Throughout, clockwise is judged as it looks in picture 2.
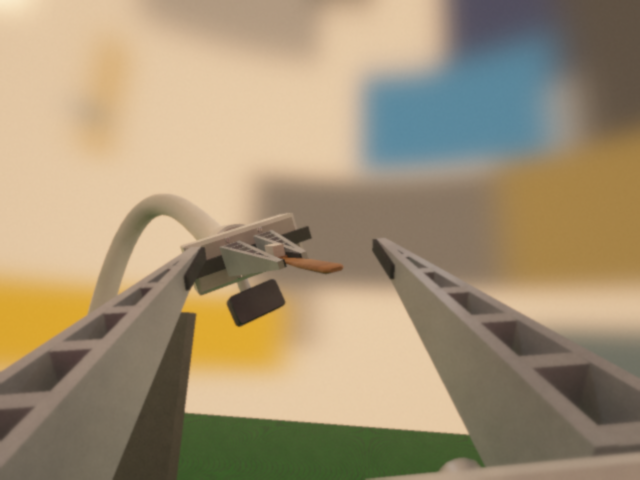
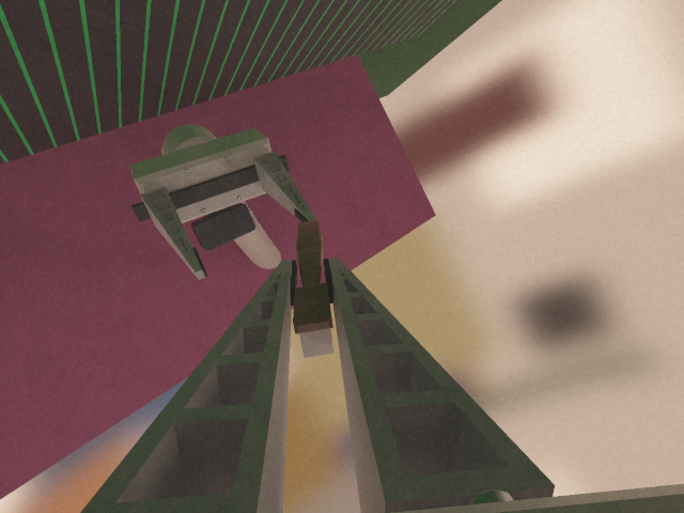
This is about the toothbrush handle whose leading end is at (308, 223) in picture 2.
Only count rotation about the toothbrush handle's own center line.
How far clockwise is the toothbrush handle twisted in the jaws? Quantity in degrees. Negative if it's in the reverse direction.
-6.9
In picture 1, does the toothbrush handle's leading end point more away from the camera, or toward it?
Toward
